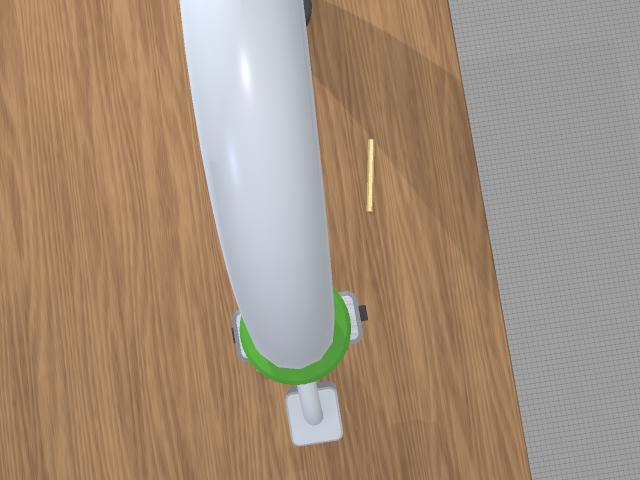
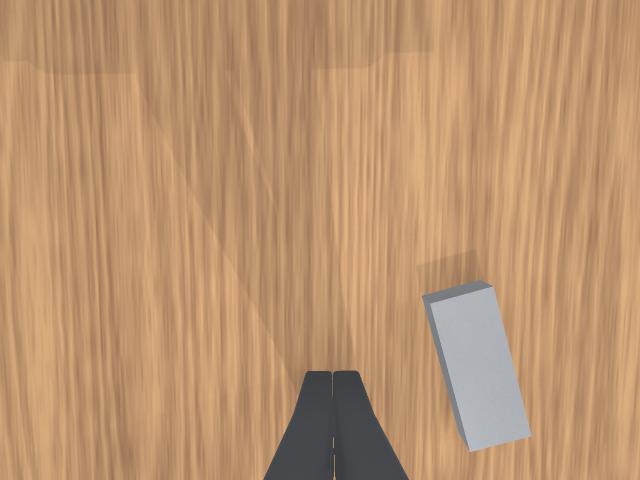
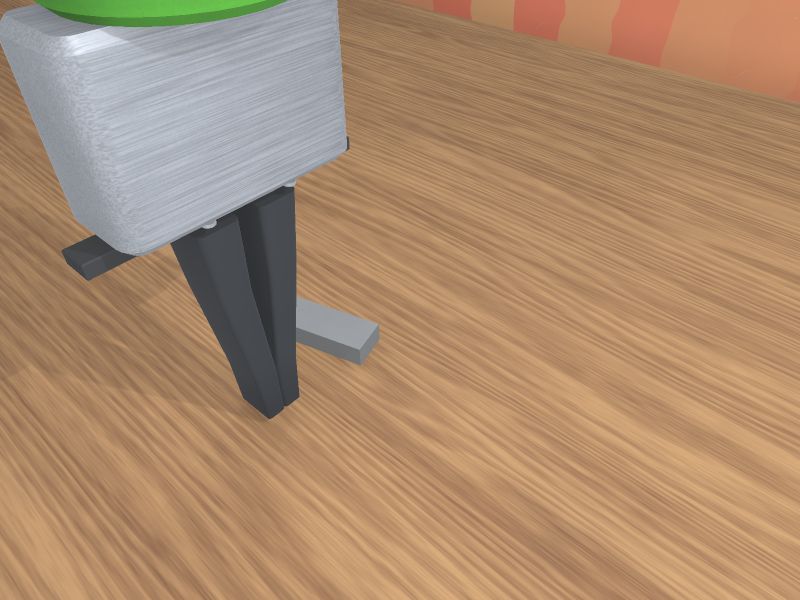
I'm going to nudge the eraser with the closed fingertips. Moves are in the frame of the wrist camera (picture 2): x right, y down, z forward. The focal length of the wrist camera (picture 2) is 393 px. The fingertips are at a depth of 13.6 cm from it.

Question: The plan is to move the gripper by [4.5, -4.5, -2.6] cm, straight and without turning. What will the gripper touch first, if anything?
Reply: Nothing

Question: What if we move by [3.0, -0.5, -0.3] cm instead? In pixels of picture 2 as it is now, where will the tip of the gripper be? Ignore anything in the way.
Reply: [422, 390]

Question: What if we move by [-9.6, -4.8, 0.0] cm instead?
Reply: [54, 259]
